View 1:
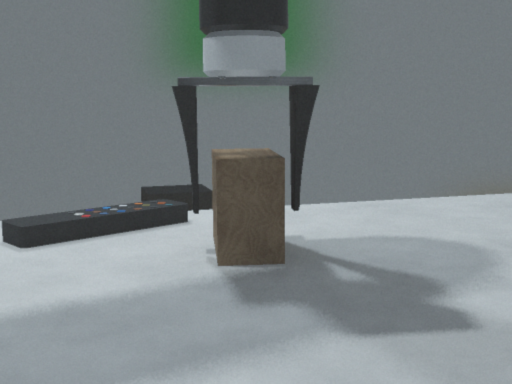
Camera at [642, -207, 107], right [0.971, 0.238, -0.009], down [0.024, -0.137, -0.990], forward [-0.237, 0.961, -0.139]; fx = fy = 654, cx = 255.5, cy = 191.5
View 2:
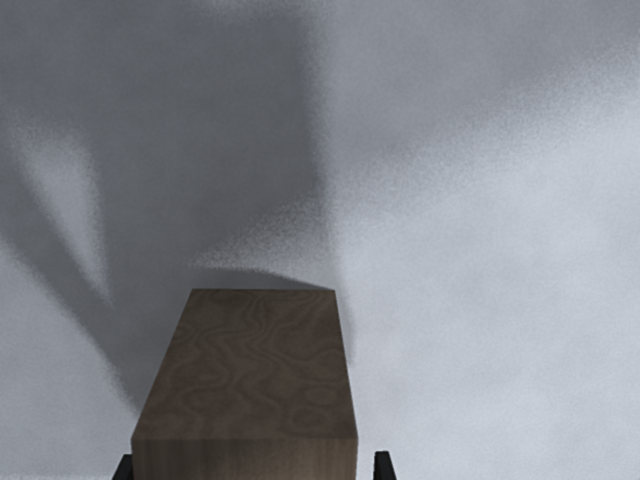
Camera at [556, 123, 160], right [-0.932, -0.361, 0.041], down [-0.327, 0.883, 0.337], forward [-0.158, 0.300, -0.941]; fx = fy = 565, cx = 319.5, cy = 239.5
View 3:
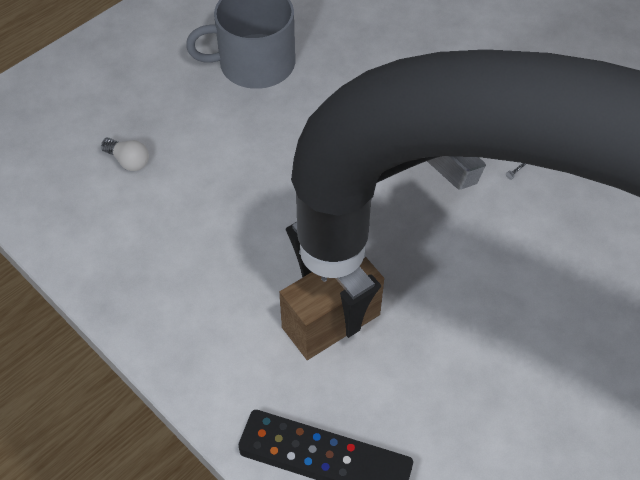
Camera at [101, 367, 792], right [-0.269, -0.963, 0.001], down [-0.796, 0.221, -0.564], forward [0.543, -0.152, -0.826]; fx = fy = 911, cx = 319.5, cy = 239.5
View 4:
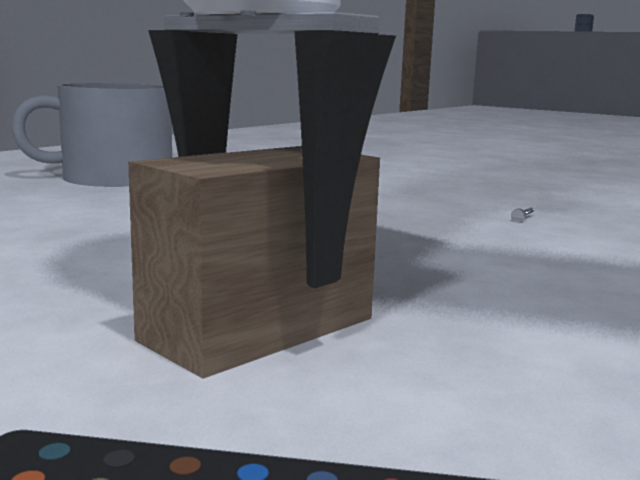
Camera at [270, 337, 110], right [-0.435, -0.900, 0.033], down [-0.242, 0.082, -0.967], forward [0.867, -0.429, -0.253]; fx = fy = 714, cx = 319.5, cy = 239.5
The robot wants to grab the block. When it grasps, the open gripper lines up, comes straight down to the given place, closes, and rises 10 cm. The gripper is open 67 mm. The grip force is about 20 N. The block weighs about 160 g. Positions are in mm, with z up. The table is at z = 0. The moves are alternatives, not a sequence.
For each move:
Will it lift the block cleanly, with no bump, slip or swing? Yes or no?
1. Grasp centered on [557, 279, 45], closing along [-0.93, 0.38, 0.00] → No
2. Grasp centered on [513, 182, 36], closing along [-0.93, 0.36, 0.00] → No
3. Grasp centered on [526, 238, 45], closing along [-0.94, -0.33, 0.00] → Yes
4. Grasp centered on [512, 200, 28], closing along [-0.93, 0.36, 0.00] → No
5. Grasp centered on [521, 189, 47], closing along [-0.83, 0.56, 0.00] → No
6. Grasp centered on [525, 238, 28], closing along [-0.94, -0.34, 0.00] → Yes
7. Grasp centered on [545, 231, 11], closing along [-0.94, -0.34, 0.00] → No
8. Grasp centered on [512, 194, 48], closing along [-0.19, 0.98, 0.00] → No
